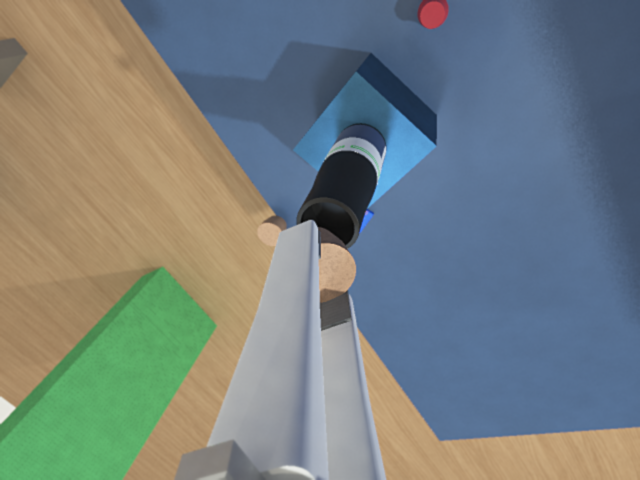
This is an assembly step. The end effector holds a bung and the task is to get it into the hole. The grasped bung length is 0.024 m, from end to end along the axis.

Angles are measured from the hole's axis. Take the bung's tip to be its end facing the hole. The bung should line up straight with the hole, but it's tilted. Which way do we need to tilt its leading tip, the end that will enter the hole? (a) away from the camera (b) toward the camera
b
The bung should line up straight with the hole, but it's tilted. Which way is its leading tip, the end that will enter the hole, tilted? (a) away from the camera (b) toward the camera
a
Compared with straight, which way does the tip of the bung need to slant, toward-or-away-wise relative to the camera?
Toward the camera
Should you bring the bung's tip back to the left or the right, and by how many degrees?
The right, 20°
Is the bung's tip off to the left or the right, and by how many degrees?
The left, 20°
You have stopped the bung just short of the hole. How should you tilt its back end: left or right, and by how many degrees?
Left, 20°
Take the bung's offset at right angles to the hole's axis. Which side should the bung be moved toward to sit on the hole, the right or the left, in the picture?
right
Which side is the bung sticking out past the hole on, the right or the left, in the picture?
left
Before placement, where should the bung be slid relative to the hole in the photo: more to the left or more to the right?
It should be slid more to the right.
